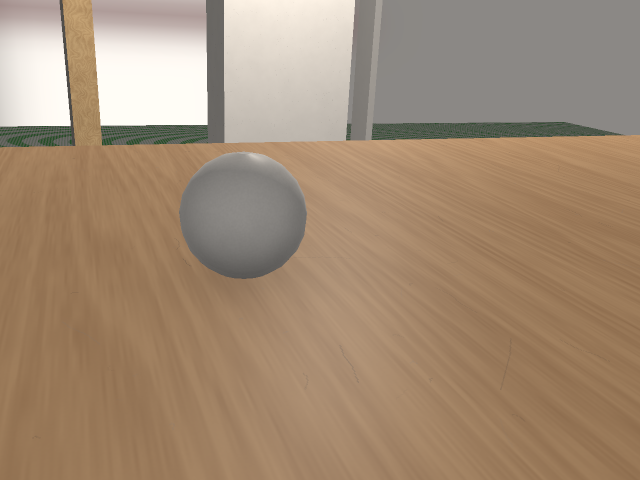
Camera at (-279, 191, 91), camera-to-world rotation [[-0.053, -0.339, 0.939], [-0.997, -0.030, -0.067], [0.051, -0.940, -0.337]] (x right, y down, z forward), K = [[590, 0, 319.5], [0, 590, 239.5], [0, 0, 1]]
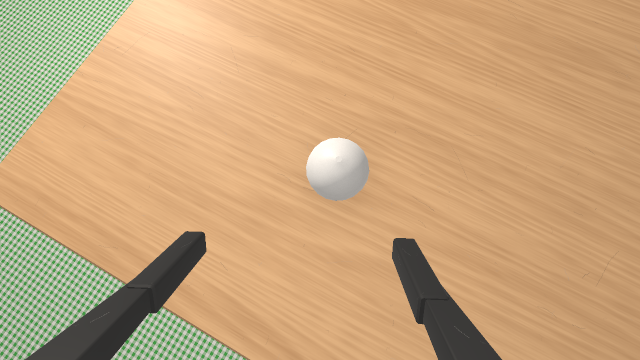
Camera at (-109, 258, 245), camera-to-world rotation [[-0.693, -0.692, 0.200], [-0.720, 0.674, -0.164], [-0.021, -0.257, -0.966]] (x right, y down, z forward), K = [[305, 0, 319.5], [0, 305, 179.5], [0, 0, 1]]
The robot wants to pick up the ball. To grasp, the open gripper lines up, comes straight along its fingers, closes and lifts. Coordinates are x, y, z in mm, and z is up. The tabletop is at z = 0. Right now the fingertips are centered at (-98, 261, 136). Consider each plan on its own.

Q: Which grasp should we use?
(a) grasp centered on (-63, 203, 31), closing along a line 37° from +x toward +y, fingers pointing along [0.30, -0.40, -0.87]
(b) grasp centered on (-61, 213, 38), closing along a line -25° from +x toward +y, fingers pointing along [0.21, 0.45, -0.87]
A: (a)
